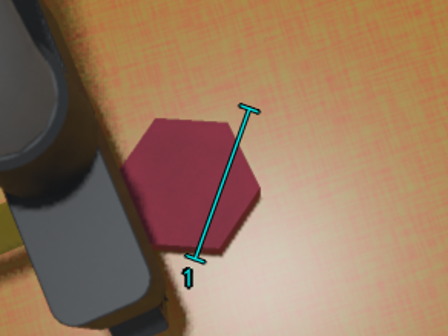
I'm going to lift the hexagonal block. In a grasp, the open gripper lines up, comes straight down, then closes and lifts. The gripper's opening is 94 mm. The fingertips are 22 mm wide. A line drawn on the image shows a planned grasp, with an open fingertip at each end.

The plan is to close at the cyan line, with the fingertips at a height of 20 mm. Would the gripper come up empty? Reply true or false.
false
